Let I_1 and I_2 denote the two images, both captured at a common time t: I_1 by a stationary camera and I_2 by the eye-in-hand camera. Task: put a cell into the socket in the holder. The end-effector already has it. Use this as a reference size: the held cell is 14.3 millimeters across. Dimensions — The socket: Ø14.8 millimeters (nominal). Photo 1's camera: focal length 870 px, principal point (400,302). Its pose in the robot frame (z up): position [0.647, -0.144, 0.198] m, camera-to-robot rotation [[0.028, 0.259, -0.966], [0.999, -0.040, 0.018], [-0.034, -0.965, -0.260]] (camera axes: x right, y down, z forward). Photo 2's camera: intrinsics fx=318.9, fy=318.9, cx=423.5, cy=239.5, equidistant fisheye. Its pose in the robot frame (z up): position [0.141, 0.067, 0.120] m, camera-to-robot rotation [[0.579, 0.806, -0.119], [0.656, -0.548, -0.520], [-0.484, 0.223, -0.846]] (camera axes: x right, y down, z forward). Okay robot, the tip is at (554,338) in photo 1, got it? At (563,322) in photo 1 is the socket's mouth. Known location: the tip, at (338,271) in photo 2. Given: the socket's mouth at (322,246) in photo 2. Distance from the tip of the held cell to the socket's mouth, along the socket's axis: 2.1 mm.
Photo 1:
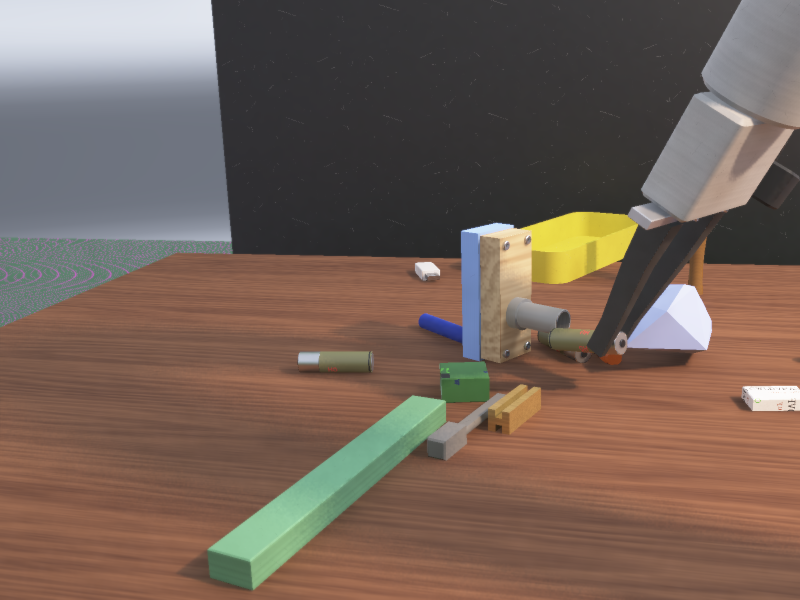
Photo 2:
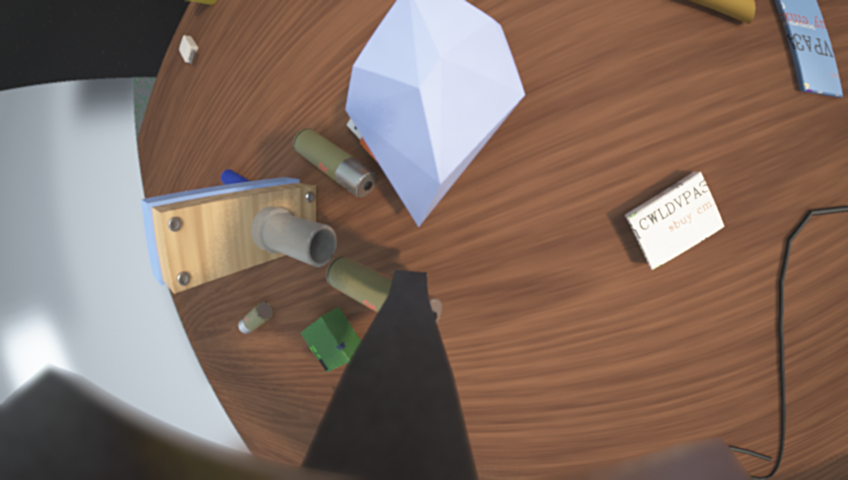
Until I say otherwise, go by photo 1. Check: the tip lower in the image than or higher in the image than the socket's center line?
lower
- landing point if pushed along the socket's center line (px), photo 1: (551,338)
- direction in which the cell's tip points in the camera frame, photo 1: [-0.68, -0.02, 0.73]
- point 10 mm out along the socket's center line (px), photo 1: (576,325)
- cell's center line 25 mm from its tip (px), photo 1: (586,341)

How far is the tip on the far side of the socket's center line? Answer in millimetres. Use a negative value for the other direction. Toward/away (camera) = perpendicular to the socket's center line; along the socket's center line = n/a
-9.5
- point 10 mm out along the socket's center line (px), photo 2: (340,252)

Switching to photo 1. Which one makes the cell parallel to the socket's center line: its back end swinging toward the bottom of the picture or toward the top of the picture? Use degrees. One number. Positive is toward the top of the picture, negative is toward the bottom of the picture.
-7
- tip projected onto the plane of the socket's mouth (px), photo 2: (335,270)

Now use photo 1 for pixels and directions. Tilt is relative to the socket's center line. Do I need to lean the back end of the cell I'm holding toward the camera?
No.

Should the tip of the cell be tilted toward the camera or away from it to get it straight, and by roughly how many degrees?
Toward the camera, 4°
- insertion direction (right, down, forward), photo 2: [-0.87, -0.21, 0.44]
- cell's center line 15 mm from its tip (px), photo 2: (361,283)
